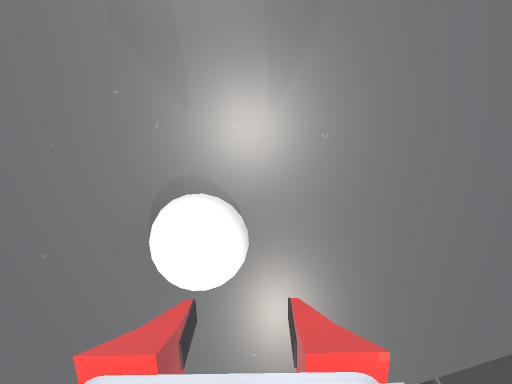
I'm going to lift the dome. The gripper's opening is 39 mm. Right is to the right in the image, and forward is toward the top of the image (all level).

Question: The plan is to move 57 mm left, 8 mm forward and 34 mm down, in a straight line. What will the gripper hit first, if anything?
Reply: Nothing
